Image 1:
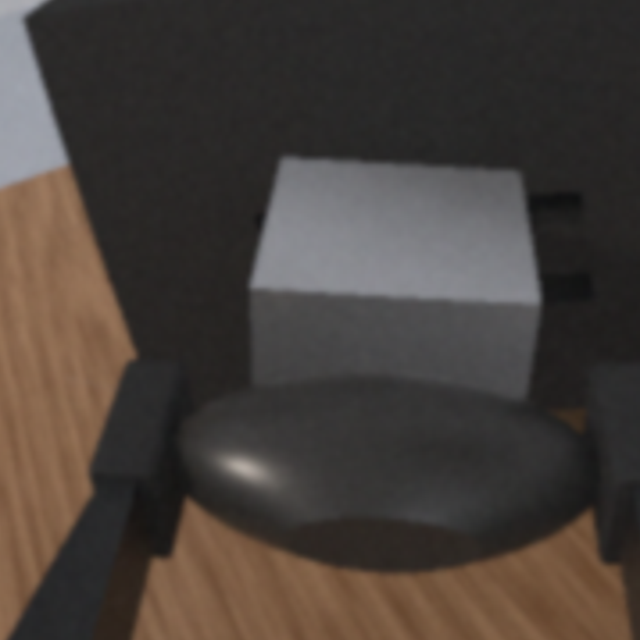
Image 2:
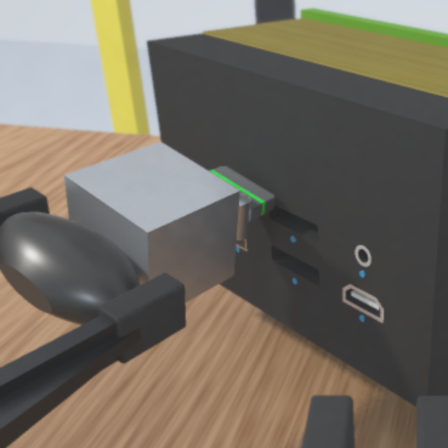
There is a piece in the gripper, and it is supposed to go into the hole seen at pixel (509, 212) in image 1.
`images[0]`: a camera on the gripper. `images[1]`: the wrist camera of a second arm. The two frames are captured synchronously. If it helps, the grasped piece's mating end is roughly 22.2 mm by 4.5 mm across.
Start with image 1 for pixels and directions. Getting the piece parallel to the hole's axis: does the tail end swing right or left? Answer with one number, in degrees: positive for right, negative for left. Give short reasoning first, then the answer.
Tip at (398, 186)
50 mm back along its center line: (389, 396)
If it were straight, that would be at (321, 391)
The difference has a component of 66.3 px right
At about 8.72 px/mm, that's 66.3 / 8.72 = 7.6 mm
Its tail end leans asin(7.6 / 50) = 9° that way, so its tip points left
=> -9
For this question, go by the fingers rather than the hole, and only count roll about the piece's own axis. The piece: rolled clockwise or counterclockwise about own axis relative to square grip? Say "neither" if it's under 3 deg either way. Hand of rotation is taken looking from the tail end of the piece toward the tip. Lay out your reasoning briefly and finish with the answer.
Across its tip, its midline runs from (329, 182) to (467, 190)
Square in the fingers, that would run from (329, 186) to (467, 186)
So it's rolled about 4° clockwise
=> clockwise
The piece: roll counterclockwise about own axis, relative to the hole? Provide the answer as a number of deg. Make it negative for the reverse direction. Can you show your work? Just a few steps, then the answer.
Across its tip, its midline runs from (329, 182) to (467, 190)
Matched to the hole, that would run from (331, 196) to (466, 176)
So it's rolled about 13° clockwise
=> -13
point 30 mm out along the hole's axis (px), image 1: (489, 323)
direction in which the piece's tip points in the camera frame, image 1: [0.02, -0.49, 0.87]
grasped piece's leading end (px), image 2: (249, 186)
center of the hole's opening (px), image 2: (292, 222)
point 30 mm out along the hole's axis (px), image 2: (208, 253)
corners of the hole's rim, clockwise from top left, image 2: (268, 202), (318, 225), (318, 243), (269, 219)
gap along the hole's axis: 3.5 mm
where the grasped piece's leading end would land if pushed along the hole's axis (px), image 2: (258, 183)
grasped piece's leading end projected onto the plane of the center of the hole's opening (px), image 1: (402, 175)
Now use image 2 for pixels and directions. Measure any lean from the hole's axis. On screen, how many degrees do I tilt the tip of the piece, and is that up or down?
6°, down
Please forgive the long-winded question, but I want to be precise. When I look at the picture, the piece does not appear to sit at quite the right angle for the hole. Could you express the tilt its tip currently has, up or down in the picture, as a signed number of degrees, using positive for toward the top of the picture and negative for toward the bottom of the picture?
+6°
